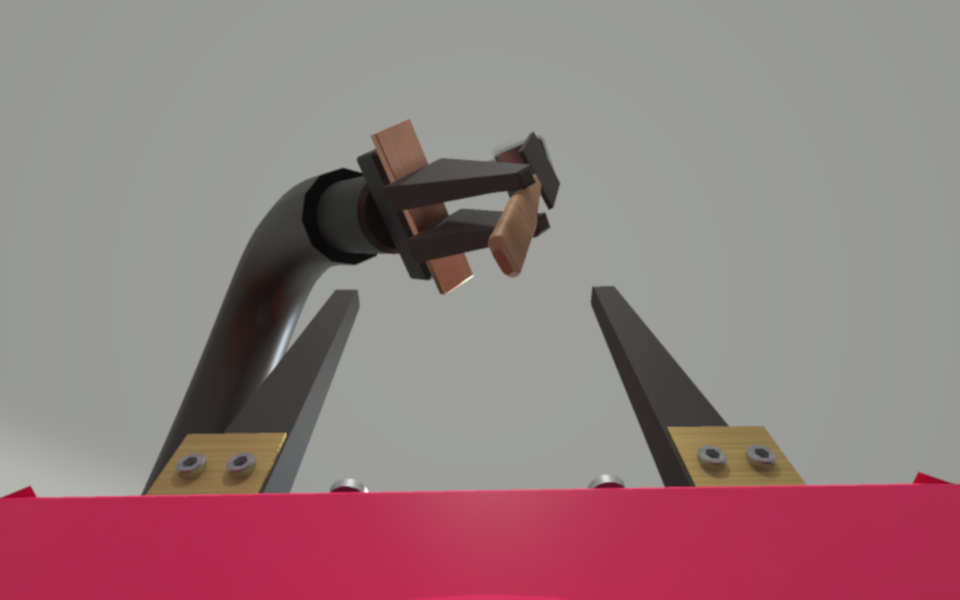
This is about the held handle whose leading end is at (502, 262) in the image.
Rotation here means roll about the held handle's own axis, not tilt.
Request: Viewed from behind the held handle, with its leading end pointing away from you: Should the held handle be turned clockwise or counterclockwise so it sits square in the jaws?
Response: counterclockwise

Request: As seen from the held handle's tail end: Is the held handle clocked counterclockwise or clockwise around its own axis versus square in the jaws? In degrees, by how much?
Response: 9 deg clockwise

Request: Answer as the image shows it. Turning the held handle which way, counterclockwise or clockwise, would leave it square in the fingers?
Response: clockwise

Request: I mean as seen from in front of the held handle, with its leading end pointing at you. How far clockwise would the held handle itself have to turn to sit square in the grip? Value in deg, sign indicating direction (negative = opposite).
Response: +9
